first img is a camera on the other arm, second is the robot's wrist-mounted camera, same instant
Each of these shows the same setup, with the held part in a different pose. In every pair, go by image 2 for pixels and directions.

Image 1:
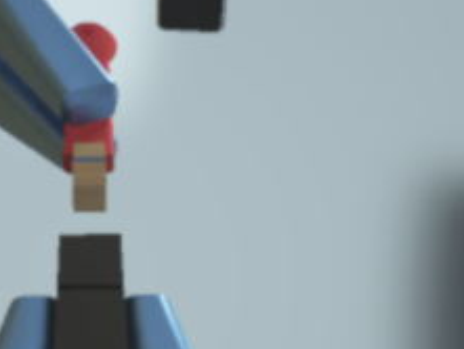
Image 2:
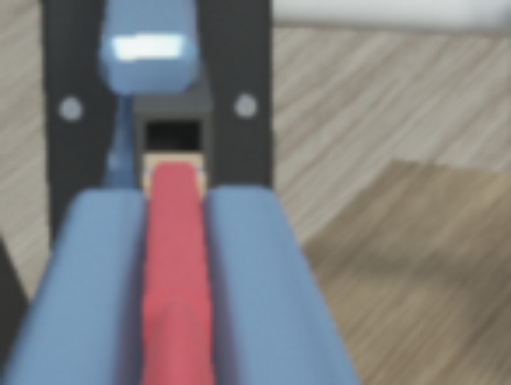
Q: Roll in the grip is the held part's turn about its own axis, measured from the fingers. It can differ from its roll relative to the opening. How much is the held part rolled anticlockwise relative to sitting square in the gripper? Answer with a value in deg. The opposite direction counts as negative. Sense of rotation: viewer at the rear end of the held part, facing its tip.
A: 0

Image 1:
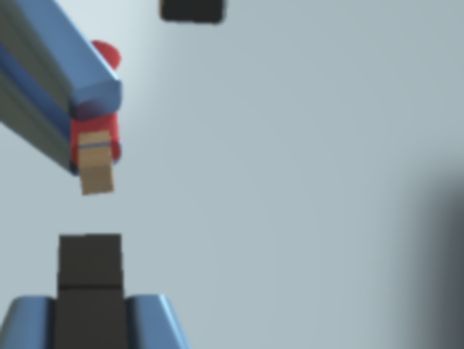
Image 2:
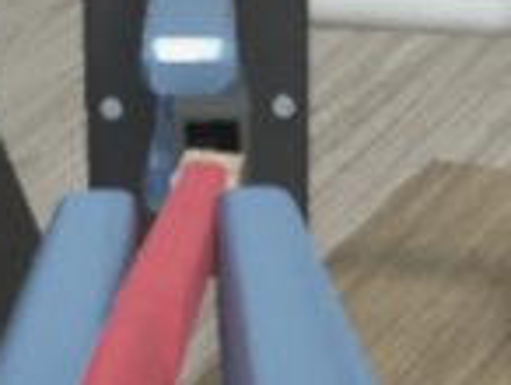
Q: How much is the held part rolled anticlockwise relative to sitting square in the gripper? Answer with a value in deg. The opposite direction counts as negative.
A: -6
